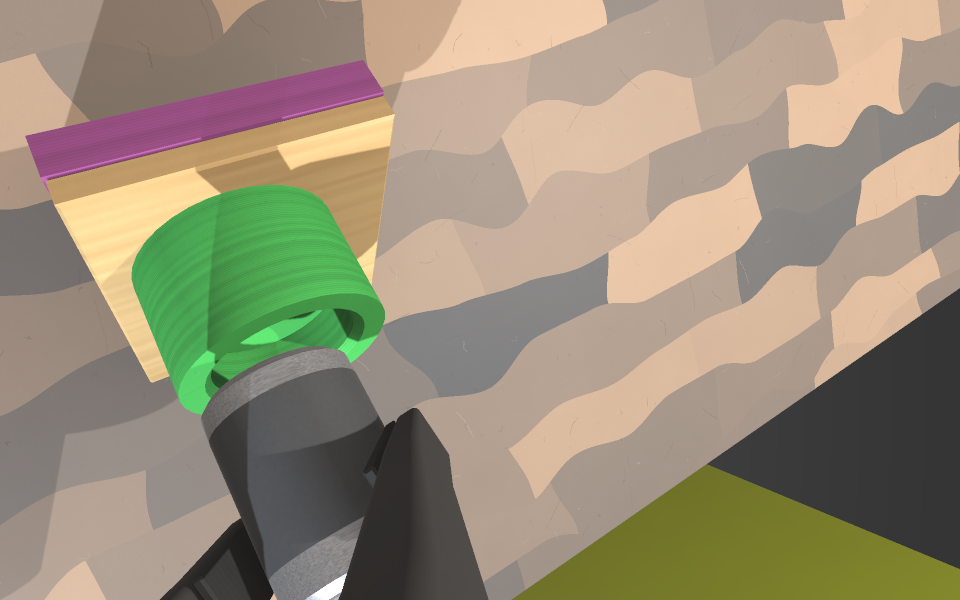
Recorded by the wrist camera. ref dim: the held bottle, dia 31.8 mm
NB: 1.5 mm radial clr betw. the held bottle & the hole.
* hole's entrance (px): (289, 357)
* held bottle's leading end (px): (273, 383)
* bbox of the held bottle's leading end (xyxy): [206, 346, 334, 418]
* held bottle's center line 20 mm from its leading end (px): (314, 467)
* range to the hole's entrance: 16.4 cm
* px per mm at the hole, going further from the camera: 1.7
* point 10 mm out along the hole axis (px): (306, 393)
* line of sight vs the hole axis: 67°
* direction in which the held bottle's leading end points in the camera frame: [-0.50, -0.81, 0.31]
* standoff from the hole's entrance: 9.6 mm
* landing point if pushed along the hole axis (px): (256, 345)
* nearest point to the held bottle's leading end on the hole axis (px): (305, 392)
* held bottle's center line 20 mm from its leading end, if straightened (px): (313, 467)
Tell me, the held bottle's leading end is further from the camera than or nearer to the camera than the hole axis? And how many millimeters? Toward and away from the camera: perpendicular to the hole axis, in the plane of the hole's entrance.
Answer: 13.4 mm nearer
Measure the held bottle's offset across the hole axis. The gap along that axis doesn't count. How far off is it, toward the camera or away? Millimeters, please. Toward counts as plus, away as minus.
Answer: +13.4 mm
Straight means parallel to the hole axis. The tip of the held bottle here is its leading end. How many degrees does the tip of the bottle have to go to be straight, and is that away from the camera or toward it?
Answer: 2°, away from the camera
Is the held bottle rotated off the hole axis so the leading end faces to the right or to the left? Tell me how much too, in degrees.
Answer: 1° left
